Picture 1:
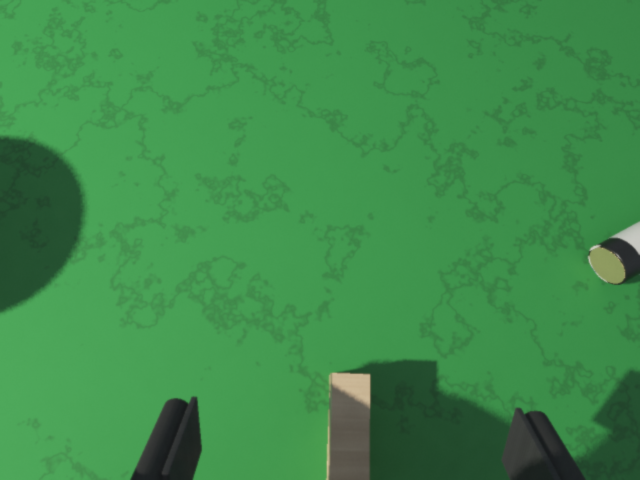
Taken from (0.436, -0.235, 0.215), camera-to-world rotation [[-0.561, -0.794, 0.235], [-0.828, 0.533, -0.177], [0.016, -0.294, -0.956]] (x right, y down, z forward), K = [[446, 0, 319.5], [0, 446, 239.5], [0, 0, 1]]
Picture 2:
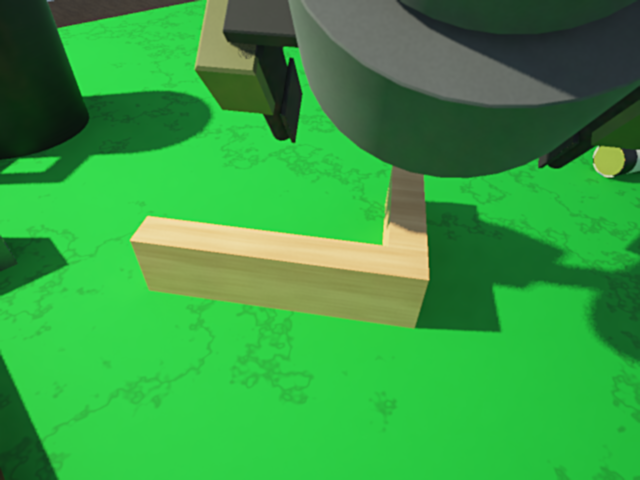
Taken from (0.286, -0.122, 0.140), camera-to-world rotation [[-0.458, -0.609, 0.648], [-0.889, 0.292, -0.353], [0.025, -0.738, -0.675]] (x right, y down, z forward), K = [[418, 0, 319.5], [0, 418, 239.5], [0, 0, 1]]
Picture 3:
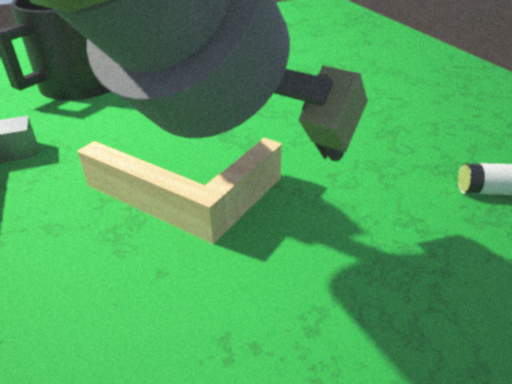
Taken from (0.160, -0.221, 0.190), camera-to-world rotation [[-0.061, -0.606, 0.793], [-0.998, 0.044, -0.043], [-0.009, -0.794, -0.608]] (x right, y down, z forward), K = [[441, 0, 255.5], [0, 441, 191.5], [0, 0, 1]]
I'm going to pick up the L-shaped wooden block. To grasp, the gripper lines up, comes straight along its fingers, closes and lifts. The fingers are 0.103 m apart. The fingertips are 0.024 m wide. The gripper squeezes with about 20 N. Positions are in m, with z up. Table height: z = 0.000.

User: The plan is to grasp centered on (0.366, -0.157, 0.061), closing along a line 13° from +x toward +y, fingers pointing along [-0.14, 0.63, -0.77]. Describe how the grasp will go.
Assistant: The fingers miss it, and close on air.
